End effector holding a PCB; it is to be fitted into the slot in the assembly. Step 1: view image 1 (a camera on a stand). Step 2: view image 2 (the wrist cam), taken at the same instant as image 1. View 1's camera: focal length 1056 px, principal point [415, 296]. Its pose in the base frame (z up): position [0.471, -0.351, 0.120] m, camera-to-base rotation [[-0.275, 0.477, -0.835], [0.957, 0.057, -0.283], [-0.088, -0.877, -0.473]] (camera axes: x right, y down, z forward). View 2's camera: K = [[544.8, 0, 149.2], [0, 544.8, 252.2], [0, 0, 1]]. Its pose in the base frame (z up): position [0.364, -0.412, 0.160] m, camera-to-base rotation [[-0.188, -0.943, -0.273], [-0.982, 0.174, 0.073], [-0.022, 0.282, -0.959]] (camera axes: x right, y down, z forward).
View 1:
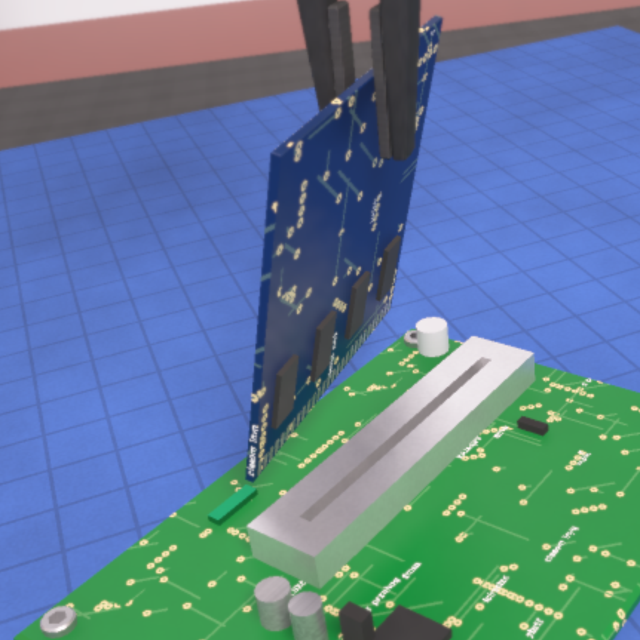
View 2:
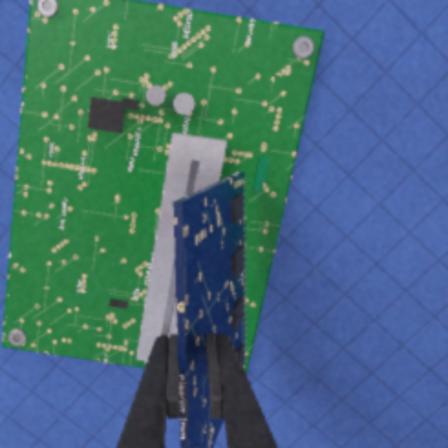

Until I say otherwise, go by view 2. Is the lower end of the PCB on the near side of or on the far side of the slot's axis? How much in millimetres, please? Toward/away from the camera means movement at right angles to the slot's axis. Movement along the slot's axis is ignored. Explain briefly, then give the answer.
View 2: leading end at [242, 270], slot at [178, 257]
View 1: leading end at [325, 386], slot at [404, 430]
Let g be the gap along the axis, d the offset away from view 2's camera, and s the offset to the right in view 2
s ≈ 17.1 mm
In view 2 it looks 5.8 mm out along the axis: 0.29 g + 0.94 d - 0.17 s = 5.8
In view 1 it looks 10.5 mm out along the axis: 0.82 g + 0.56 d + 0.14 s = 10.5
Solving: g = 4.5 mm, d = 7.9 mm
Final answer: 7.9 mm to the far side
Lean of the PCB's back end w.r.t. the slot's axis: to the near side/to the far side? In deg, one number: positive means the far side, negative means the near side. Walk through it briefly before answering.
Leading end at [242, 270]
50 mm back along its center line: [205, 328]
If it were straight, that would be at [277, 347]
The difference has a component of 31.4 px to the near side
At about 4.43 px/mm, that's 31.4 / 4.43 = 7.1 mm
Its back end leans asin(7.1 / 50) = 8° that way, so its leading end points to the far side
Final answer: -8
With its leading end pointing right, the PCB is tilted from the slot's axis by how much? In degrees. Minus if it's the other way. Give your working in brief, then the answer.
Leading end at [242, 270]
50 mm back along its center line: [205, 328]
If it were straight, that would be at [277, 347]
The difference has a component of 64.9 px left
At about 4.89 px/mm, that's 64.9 / 4.89 = 13.3 mm
Its back end leans asin(13.3 / 50) = 15° that way, so its leading end points right
Final answer: 15
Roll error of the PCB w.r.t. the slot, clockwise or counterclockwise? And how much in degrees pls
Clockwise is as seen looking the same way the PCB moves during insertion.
12 degrees counterclockwise
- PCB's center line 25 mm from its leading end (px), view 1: [338, 288]
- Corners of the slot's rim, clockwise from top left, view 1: [299, 516], [481, 356], [491, 359], [310, 521]
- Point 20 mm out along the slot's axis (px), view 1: [394, 340]
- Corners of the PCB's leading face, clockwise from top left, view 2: [239, 174], [245, 174], [245, 360], [240, 359]
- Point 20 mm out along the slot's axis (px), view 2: [181, 279]
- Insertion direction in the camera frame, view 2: [0.02, -0.28, 0.96]
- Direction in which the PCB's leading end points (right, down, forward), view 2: [0.32, -0.21, 0.93]
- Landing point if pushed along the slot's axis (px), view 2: [240, 266]
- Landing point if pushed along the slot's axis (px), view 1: [328, 404]
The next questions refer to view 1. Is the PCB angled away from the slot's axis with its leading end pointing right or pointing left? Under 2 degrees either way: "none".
Left
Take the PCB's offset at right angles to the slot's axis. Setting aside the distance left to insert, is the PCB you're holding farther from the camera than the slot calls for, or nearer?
Farther
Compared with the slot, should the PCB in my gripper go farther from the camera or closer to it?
It should go closer to the camera.
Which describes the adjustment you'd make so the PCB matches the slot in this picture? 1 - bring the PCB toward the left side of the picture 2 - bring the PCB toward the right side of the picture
2
